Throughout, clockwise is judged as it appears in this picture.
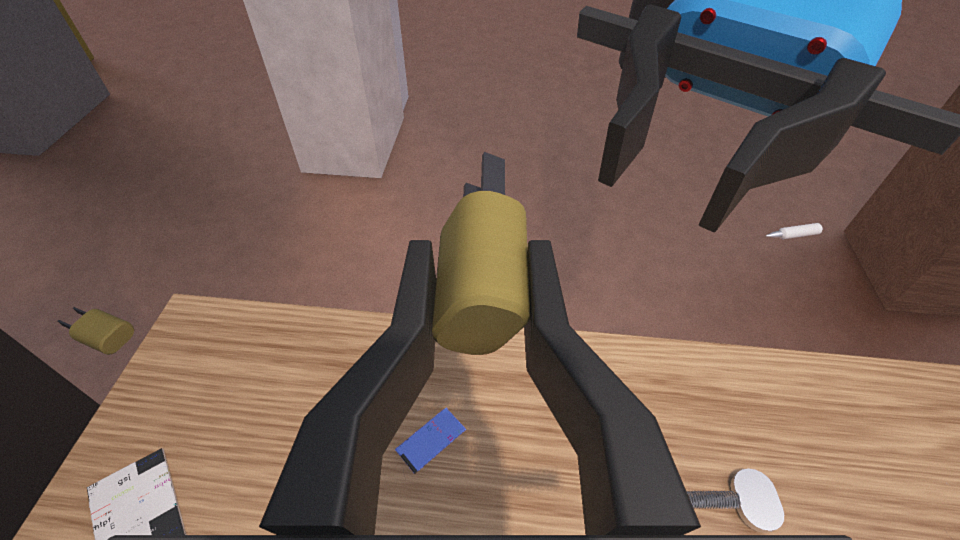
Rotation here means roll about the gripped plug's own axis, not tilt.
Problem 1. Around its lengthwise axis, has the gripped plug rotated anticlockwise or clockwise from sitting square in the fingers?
clockwise
